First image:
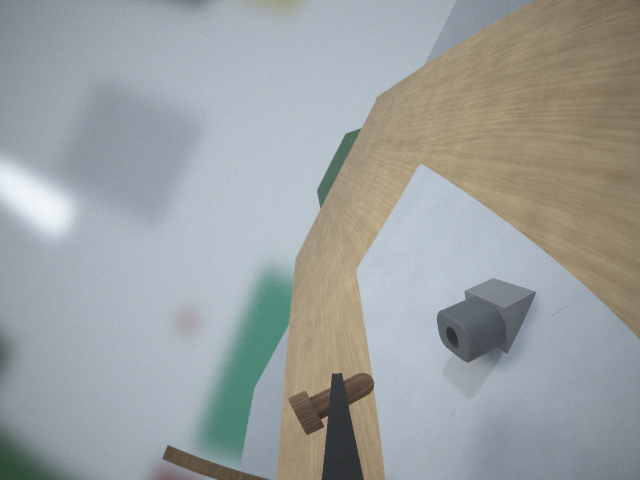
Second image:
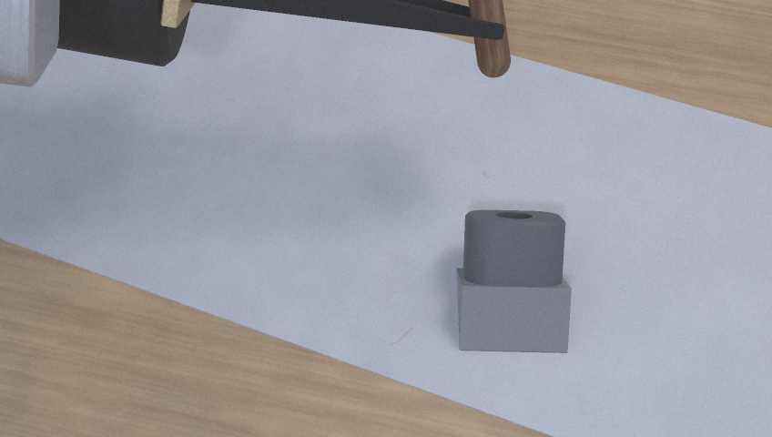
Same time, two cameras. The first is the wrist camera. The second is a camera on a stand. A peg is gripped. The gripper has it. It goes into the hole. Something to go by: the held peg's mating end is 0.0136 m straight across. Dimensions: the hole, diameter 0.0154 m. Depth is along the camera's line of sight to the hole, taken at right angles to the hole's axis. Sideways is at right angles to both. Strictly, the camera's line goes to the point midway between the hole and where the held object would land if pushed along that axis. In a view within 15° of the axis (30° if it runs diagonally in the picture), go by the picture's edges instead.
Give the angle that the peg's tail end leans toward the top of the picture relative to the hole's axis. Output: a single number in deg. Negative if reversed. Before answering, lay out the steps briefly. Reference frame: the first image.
Leading end at [372, 378]
30 mm back along its center line: [324, 404]
If it were straight, that would be at [320, 396]
The difference has a component of 8.6 px toward the bottom of the picture
At about 1.78 px/mm, that's 8.6 / 1.78 = 4.8 mm
Its tail end leans asin(4.8 / 30) = 9° that way, so its leading end points toward the top of the picture
So: -9
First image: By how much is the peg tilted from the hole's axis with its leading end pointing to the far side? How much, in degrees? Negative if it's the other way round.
+6
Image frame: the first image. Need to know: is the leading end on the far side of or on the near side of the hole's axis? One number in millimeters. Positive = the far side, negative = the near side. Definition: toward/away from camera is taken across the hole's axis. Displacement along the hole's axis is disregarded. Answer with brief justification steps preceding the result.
The first image: leading end at [372, 378], hole at [452, 337]
The second image: leading end at [496, 77], hole at [514, 215]
Let g be the gap along the axis, d the offset away from the first image's camera, and s the offset downward in the first image
s ≈ 4.9 mm
In the first image it looks 48.8 mm out along the axis: 0.92 g + 0.39 d - 0.01 s = 48.8
In the second image it looks -10.0 mm across the axis (right is positive): 0.75 d - 0.66 s = -10.0
Solving: g = 56.9 mm, d = -9.0 mm
So: -9.0
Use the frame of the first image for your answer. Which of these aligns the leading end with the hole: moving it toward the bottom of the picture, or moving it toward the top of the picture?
Up
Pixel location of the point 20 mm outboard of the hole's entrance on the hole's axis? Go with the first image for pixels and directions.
[424, 349]
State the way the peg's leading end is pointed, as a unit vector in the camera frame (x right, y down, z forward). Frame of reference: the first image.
[0.89, -0.37, 0.27]
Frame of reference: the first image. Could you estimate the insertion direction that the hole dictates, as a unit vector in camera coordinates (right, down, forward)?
[0.95, -0.28, 0.11]
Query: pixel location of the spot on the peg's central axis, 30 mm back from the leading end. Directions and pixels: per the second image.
[485, 3]
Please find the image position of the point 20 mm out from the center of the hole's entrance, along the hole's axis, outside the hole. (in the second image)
[516, 167]
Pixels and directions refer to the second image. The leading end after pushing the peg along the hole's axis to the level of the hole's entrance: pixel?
[489, 215]
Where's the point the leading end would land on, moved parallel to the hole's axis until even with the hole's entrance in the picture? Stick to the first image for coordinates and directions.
[460, 342]
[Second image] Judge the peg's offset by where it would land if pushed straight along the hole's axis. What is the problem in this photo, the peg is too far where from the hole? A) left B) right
A
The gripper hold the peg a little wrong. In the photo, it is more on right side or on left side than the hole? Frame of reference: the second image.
Left side
